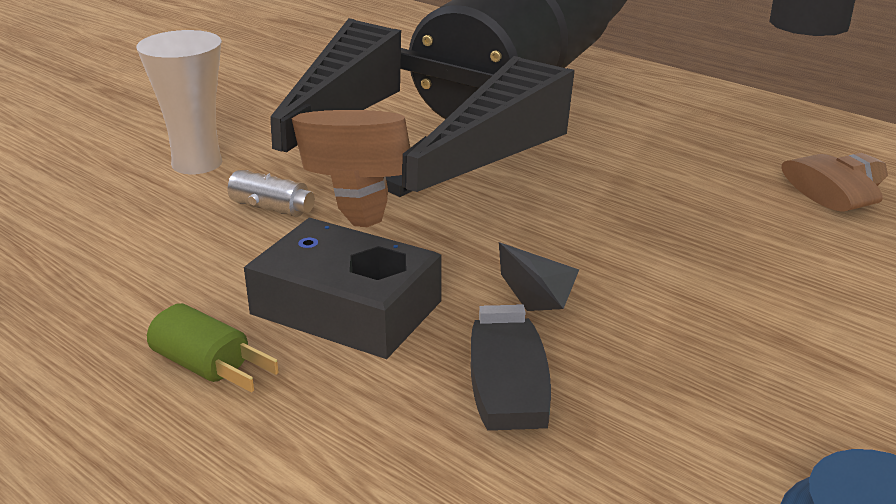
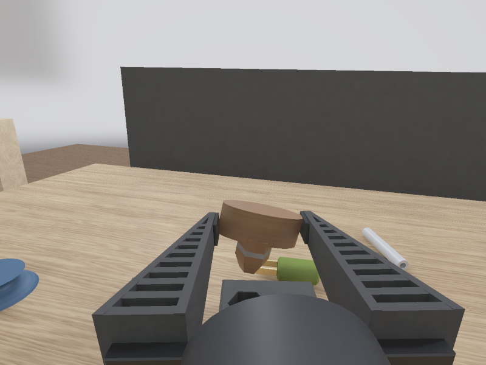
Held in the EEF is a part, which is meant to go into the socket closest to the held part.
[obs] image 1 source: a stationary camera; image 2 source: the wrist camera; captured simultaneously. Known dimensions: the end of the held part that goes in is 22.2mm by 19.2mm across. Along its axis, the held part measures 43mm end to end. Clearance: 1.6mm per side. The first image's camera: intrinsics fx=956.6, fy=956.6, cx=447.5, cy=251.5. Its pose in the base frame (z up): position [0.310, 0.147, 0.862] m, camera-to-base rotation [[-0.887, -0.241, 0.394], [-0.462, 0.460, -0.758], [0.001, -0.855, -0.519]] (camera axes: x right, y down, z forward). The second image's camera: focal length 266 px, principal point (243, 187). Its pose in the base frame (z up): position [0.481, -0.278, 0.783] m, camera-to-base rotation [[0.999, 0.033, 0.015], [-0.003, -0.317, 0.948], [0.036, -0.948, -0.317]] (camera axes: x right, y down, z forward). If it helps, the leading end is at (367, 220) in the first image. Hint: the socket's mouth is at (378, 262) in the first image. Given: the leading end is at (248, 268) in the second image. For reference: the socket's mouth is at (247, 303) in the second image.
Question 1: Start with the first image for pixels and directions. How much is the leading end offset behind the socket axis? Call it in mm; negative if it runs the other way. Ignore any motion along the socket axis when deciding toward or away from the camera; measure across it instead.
-5.4
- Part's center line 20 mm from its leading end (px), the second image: (255, 241)
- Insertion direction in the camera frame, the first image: [0.00, 0.85, 0.52]
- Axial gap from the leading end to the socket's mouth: 23.0 mm
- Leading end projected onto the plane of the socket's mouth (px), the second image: (247, 296)
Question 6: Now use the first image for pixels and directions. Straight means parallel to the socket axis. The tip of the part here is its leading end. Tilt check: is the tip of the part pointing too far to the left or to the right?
right
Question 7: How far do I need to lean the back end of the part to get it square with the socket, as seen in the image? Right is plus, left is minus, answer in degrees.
8°
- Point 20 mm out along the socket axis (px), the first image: (376, 220)
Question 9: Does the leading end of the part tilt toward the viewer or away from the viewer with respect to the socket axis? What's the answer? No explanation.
Toward
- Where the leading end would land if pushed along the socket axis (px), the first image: (370, 270)
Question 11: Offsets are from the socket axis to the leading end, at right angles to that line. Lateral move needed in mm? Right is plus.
3.3 mm
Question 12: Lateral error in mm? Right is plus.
-3.3 mm
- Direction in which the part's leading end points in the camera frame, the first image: [0.15, 0.89, 0.44]
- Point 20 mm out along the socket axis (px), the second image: (248, 278)
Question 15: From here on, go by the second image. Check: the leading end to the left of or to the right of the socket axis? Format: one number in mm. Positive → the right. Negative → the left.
-0.5
